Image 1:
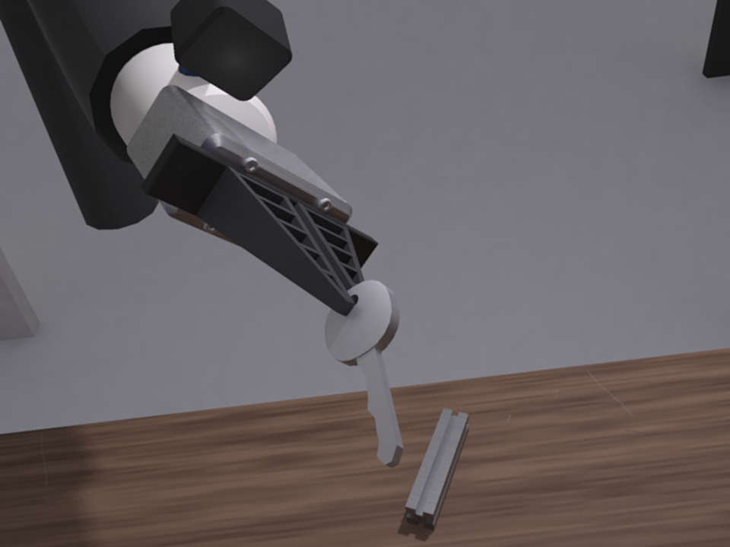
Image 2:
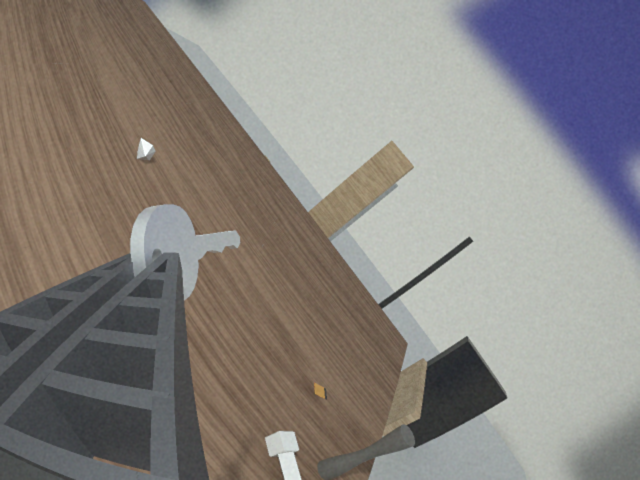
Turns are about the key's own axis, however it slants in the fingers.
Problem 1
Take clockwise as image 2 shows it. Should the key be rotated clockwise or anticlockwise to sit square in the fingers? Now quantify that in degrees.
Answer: Clockwise, 5°
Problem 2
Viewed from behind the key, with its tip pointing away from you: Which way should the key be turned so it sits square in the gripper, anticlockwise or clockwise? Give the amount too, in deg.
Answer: Clockwise, 5°
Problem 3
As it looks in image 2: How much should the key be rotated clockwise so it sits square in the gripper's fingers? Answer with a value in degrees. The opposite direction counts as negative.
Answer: 5
